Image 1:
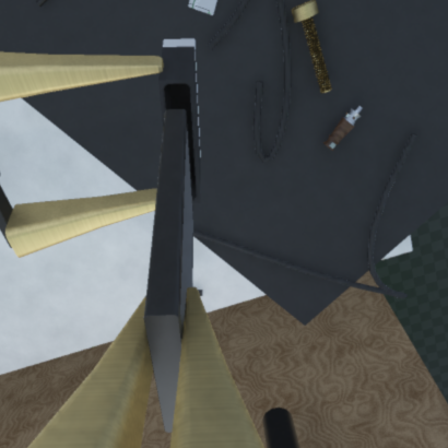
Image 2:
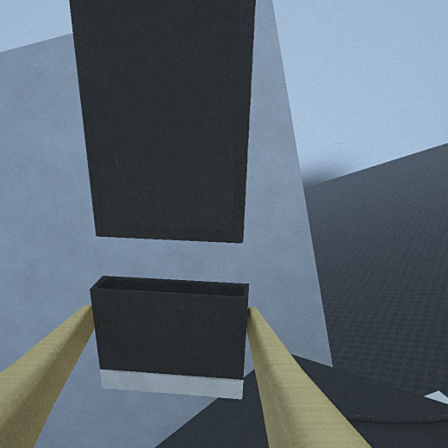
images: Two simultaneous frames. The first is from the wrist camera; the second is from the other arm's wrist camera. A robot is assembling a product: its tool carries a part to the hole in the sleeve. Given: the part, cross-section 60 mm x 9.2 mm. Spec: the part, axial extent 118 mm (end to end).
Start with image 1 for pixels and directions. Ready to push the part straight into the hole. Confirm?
Yes. It's lined up and straight, so slide it straight in.
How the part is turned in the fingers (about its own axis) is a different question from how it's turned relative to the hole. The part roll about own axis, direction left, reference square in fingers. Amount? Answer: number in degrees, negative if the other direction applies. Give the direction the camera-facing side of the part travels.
0
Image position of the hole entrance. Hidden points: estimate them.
(181, 147)
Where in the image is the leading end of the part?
(180, 171)
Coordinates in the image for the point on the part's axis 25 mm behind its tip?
(179, 202)
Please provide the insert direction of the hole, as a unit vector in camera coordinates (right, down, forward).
[-0.03, -0.71, 0.70]
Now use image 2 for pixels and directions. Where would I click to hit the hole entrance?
(171, 286)
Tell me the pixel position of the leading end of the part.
(170, 237)
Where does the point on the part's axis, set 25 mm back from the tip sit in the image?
(168, 172)
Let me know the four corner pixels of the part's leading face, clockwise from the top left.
(94, 236), (102, 230), (243, 237), (242, 243)
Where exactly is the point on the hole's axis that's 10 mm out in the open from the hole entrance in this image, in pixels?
(170, 264)
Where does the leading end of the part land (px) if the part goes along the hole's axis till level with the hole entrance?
(171, 286)
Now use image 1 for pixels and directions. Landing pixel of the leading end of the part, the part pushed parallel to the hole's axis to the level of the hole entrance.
(181, 147)
